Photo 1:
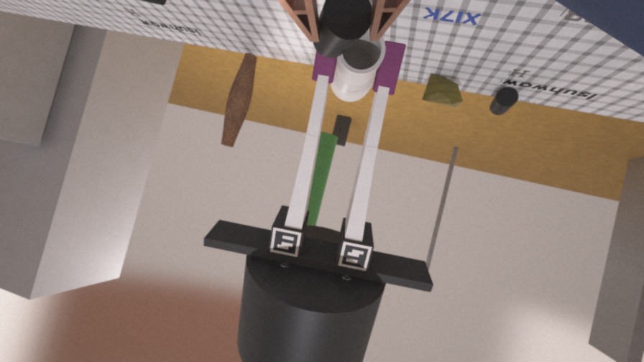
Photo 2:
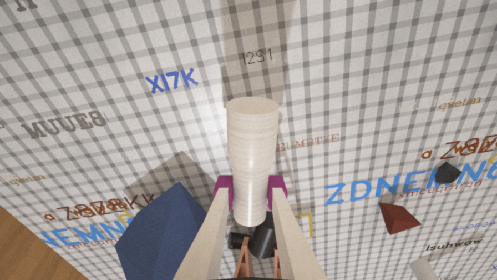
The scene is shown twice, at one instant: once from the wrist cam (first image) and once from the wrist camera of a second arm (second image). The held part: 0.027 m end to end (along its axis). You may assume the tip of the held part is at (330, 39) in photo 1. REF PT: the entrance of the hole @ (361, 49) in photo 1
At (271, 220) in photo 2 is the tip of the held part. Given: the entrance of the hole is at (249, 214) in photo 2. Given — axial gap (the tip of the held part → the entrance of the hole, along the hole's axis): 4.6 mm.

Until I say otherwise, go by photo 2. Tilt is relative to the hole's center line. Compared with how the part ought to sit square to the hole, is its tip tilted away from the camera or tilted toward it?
Toward it
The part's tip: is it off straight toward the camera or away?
Toward, by 2°.
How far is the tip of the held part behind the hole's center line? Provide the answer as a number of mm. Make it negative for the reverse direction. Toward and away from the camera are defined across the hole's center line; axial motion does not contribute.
1.2
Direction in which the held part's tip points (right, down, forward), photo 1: [-0.18, -0.11, 0.98]
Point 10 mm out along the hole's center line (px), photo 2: (249, 226)
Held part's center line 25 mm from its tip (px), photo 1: (346, 15)
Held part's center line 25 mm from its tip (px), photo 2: (261, 246)
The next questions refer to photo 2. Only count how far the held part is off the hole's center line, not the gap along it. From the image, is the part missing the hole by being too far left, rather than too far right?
No
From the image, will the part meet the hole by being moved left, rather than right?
Yes
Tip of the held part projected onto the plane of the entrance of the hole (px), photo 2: (271, 214)
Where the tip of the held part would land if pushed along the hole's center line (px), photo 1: (330, 42)
